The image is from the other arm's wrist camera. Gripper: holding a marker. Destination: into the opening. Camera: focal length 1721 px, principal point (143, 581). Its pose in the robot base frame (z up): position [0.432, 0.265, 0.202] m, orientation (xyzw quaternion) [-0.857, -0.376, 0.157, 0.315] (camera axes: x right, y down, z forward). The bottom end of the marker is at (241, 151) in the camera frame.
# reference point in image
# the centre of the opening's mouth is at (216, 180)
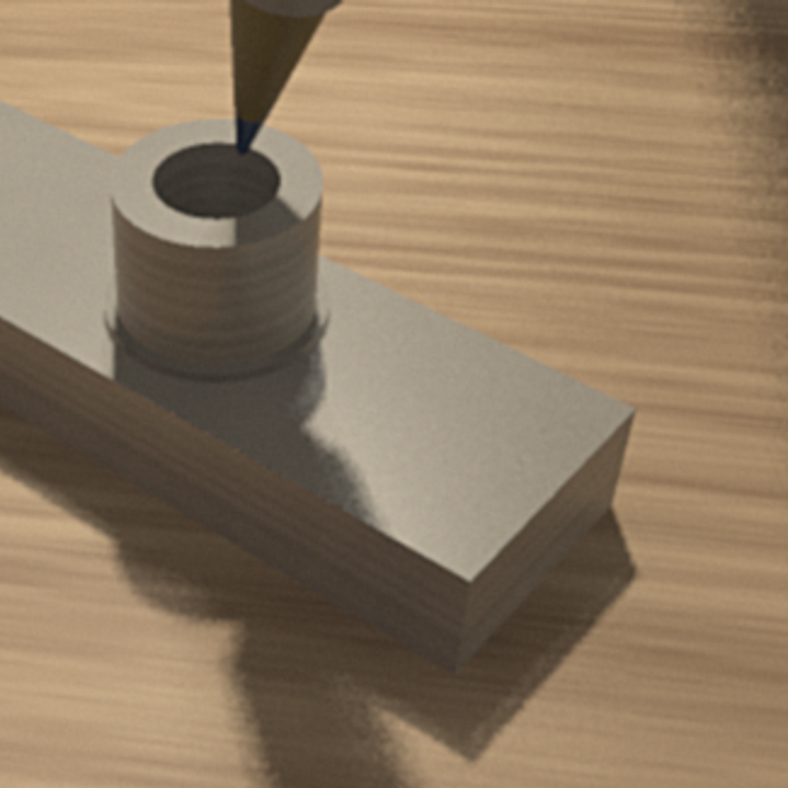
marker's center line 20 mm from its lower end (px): (268, 42)
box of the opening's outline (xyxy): [151, 142, 281, 220]
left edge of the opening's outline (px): (151, 180)
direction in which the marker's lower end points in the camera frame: [-0.14, 0.58, 0.81]
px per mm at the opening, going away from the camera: 4.0
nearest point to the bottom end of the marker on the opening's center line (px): (216, 169)
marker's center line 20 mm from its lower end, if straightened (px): (243, 33)
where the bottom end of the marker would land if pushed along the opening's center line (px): (241, 162)
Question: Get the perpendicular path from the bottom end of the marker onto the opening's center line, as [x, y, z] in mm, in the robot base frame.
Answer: [0.6, -5.9, 0.0]
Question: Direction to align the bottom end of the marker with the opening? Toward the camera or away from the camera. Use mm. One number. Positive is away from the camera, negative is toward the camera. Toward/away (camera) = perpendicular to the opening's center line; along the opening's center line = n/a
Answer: -4.6
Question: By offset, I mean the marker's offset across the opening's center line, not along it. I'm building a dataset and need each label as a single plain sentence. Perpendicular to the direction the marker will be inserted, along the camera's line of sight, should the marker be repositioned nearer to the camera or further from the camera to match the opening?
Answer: It should be repositioned nearer to the camera.
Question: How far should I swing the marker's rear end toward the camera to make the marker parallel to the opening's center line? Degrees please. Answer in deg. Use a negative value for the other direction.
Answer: -5
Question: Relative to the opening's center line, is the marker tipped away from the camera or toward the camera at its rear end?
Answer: toward
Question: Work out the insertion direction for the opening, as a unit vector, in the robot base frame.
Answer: [0.00, 0.00, -1.00]
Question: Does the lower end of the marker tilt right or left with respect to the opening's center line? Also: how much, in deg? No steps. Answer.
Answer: left, 10 deg
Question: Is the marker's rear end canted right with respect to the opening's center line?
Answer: yes
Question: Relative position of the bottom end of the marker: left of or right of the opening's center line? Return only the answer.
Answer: right
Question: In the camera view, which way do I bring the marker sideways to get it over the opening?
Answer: To the left
